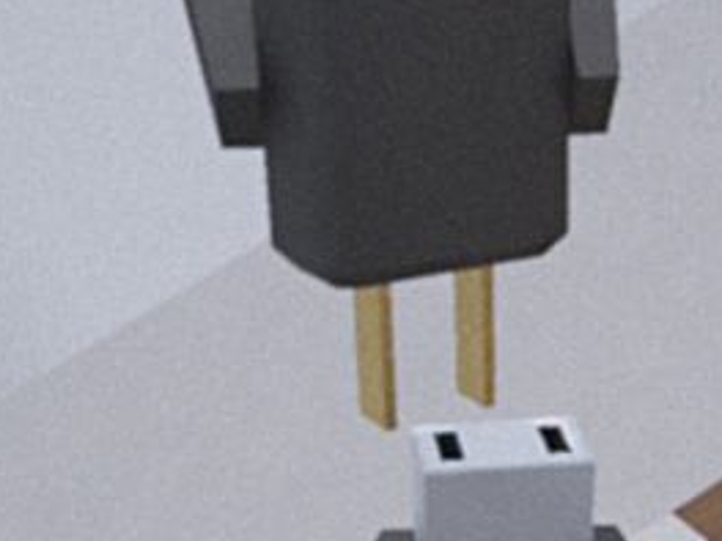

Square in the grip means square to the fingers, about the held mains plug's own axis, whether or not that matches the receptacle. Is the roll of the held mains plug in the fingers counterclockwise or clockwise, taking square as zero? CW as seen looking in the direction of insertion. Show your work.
Across its leading end, its midline runs from (372, 425) to (481, 399)
Square in the fingers, that would run from (365, 416) to (489, 407)
So it's rolled about 22° counterclockwise
So: counterclockwise

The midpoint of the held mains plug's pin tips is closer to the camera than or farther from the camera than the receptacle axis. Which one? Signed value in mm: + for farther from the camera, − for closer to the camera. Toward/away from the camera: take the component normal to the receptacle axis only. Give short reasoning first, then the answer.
Leading end at (428, 412), receptacle at (501, 442)
Gap along the axis ≈ 6.5 mm
Pushed straight in, it lands at (429, 463)
Its miss has a component of 20.4 px closer to the camera
Scale that way ≈ 3.89 px/mm
Offset = 20.4 / 3.89 = 5.2 mm
So: -5.2

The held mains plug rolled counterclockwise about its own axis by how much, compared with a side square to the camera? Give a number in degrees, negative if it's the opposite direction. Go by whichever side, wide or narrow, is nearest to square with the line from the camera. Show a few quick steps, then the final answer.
Across its leading end, its midline runs from (372, 425) to (481, 399)
Square to the camera, that would run from (365, 414) to (490, 410)
So it's rolled about 29° counterclockwise
So: 29

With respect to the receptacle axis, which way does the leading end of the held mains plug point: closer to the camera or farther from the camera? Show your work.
Leading end at (428, 412)
30 mm back along its center line: (418, 145)
If it were straight, that would be at (423, 150)
The difference has a component of 6.1 px farther from the camera
At about 2.57 px/mm, that's 6.1 / 2.57 = 2.4 mm
Its rear end leans asin(2.4 / 30) = 5° that way, so its leading end points closer to the camera
So: closer

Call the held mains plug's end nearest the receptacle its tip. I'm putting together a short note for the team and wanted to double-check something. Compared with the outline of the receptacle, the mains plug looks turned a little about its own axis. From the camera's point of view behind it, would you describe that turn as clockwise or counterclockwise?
Counterclockwise

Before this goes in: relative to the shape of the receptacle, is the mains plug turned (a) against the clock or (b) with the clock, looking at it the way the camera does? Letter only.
a

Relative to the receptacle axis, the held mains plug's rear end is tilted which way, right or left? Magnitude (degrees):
left, 1 deg
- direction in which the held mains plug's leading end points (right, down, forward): [0.01, 0.92, 0.39]
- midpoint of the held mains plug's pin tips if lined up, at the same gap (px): (502, 392)
